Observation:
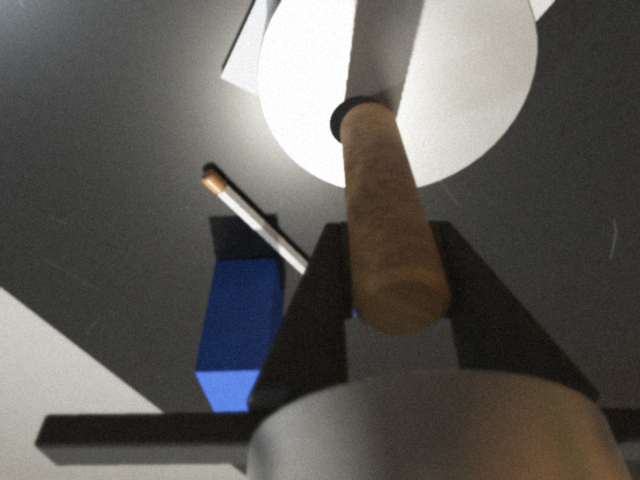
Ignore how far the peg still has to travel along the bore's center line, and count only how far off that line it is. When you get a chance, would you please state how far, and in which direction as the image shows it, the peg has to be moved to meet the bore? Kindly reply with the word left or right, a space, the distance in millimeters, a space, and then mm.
left 3.0 mm

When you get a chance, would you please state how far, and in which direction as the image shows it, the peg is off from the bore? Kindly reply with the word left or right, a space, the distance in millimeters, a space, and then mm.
right 3.0 mm

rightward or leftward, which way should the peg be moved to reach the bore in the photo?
leftward

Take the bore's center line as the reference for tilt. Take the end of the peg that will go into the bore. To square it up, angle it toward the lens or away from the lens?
Toward the lens

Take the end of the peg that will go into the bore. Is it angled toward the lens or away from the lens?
Away from the lens

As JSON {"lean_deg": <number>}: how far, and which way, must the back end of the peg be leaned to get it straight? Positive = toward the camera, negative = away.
{"lean_deg": -9}
